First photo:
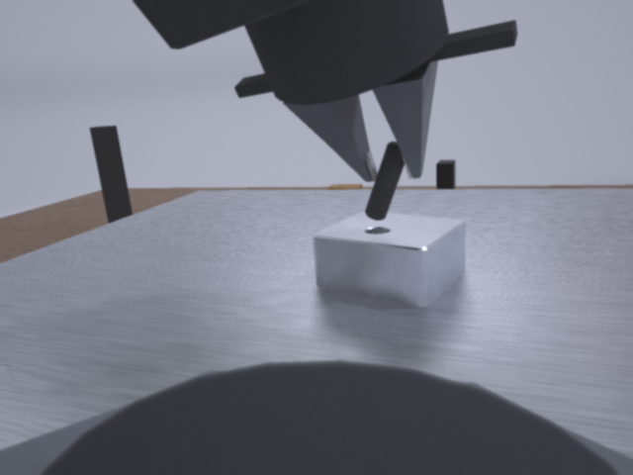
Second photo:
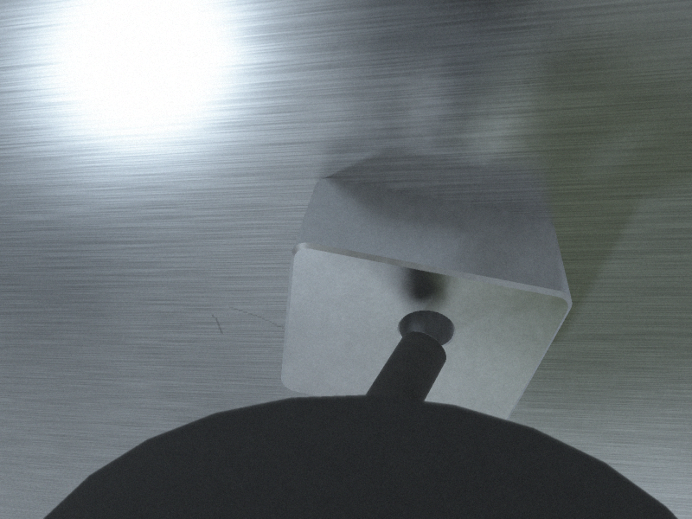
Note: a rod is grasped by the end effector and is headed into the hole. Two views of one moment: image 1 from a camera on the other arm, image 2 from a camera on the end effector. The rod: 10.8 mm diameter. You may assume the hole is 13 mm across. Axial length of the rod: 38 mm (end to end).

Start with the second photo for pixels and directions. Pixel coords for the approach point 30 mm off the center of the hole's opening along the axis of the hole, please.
[420, 442]
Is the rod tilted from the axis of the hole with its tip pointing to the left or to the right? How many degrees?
right, 21°
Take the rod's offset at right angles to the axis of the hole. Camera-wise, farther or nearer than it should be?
Nearer
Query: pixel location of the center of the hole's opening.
[426, 330]
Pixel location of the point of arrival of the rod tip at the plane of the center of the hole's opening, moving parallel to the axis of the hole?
[427, 320]
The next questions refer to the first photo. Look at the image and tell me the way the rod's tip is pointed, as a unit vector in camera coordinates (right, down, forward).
[-0.26, 0.88, 0.41]
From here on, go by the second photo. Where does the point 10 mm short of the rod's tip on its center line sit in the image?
[407, 377]
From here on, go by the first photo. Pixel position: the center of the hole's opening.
[377, 230]
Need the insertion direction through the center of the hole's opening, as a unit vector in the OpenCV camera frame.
[0.08, 0.96, 0.28]
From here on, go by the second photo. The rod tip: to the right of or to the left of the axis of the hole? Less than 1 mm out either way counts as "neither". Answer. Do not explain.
neither
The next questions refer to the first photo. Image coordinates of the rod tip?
[374, 217]
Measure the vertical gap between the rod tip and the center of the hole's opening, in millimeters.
7.8 mm
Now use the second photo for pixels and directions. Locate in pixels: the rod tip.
[426, 345]
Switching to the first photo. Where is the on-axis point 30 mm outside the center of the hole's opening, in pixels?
[374, 171]
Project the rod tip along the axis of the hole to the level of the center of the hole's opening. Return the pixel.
[374, 232]
